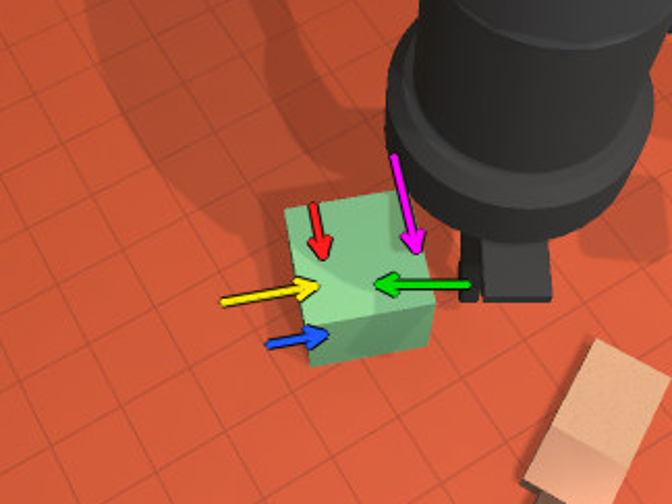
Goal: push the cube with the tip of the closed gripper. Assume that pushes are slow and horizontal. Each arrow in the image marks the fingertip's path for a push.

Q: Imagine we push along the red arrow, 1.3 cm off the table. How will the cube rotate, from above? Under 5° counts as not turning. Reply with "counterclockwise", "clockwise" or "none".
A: counterclockwise
